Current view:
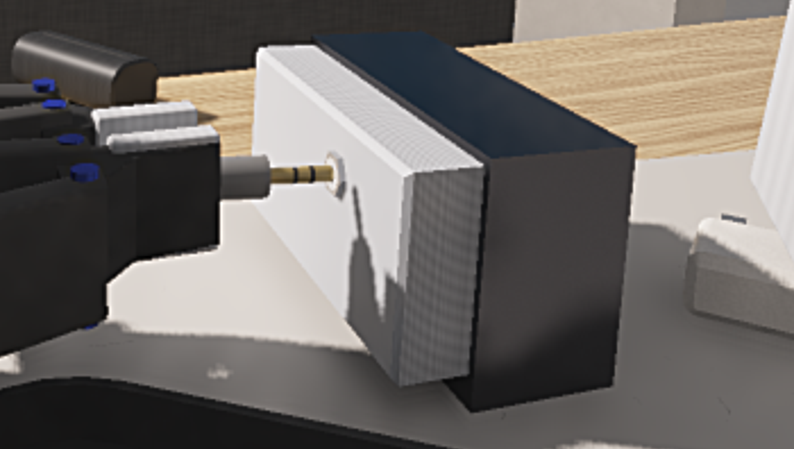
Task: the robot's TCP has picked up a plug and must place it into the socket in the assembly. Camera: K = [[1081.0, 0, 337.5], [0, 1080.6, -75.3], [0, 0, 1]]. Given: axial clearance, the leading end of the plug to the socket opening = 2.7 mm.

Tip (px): (332, 173)
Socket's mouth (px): (331, 173)
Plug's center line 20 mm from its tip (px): (236, 178)
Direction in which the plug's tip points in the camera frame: [0.95, 0.02, 0.31]
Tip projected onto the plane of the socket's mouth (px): (344, 172)
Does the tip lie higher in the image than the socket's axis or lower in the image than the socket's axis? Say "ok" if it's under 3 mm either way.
ok
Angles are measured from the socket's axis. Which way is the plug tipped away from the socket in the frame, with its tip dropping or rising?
dropping
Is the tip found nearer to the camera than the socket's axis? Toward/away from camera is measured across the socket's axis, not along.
Yes
